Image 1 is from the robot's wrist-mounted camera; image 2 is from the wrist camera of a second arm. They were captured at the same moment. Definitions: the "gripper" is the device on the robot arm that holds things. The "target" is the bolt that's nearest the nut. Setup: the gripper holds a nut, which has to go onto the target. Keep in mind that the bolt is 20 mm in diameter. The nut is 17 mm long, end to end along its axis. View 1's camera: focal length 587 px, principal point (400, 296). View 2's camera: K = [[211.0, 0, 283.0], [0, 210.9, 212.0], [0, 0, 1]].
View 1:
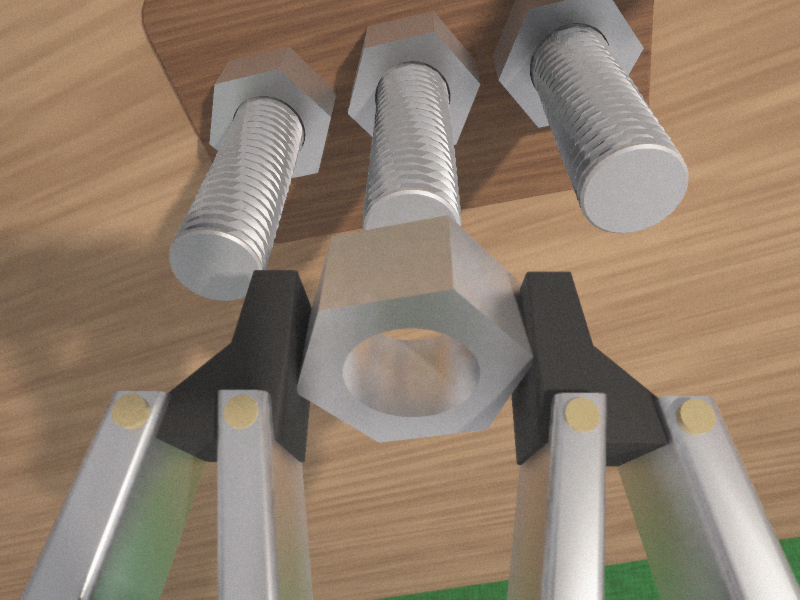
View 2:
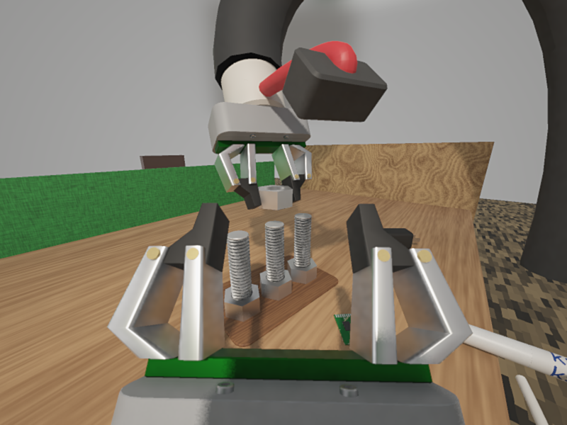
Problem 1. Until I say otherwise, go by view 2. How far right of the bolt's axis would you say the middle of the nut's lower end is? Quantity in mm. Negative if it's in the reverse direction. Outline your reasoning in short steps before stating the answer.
Leading end at (274, 205), bolt at (274, 223)
Gap along the axis ≈ 19.2 mm
Pushed straight on, it lands at (274, 223)
Its miss has a component of 0.1 px right
Scale that way ≈ 0.99 px/mm
Offset = 0.1 / 0.99 = 0.1 mm
Final answer: 0.1
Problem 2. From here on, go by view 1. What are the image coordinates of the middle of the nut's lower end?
(411, 299)
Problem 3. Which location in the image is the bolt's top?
(411, 233)
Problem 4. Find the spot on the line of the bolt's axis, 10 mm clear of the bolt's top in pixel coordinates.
(411, 265)
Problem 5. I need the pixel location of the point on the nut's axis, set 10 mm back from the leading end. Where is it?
(411, 342)
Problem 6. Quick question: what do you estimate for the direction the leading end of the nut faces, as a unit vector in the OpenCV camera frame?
[0.02, -0.68, 0.74]
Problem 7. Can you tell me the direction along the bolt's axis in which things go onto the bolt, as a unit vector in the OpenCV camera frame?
[0.02, -0.68, 0.74]
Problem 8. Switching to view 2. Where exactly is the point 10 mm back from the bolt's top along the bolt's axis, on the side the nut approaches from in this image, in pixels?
(274, 214)
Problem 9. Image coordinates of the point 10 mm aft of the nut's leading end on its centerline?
(274, 195)
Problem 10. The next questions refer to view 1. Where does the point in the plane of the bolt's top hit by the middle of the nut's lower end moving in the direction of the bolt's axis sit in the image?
(412, 232)
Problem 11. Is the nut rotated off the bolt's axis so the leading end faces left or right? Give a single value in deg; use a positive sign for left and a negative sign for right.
0
